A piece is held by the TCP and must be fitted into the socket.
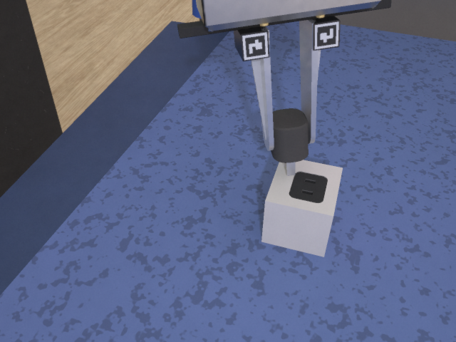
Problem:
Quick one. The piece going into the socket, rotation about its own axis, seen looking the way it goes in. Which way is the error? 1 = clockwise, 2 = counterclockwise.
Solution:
2

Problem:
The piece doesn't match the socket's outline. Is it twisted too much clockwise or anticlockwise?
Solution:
anticlockwise

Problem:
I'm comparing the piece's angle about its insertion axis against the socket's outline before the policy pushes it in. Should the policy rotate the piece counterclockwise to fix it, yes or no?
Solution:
No.

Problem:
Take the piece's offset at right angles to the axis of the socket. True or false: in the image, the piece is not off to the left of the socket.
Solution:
False

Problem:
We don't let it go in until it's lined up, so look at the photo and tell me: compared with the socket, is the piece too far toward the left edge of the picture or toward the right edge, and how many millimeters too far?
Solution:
Toward the left edge, 15.8 mm

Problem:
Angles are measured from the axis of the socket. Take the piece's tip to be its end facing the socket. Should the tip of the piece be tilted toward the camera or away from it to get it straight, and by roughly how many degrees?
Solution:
Away from the camera, 6°

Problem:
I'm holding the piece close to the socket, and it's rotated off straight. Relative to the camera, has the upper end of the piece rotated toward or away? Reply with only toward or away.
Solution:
away

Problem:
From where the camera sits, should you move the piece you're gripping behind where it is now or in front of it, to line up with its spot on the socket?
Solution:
In front

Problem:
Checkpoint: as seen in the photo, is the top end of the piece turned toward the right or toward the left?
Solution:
left

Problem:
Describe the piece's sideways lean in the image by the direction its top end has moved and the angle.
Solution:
Left, 8°
